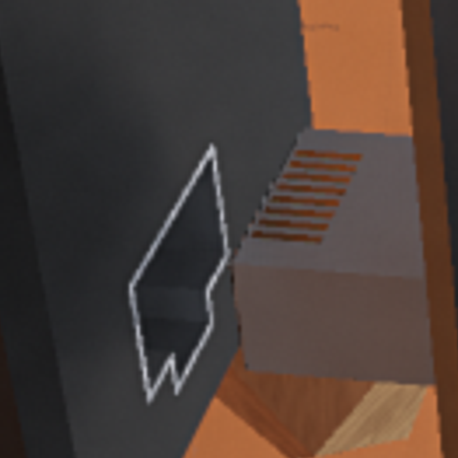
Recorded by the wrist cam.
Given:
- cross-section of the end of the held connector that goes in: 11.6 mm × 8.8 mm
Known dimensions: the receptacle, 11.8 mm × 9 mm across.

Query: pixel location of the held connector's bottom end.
(271,245)
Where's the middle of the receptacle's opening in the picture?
(180,269)
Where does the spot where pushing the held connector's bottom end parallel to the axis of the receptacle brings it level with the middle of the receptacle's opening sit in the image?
(151,236)
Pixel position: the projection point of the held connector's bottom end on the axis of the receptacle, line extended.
(296,279)
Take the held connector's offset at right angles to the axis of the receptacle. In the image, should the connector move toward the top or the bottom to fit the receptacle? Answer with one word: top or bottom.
bottom
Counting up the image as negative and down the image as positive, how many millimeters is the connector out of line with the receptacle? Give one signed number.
-2 mm
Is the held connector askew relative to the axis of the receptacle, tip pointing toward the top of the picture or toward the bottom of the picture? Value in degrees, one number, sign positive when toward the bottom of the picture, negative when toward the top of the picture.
0.0
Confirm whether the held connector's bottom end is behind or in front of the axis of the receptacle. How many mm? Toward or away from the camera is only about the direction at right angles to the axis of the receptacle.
in front, 5 mm
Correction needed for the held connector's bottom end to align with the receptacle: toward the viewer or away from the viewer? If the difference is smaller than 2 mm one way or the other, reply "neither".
away
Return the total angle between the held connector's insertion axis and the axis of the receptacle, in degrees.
0.0°
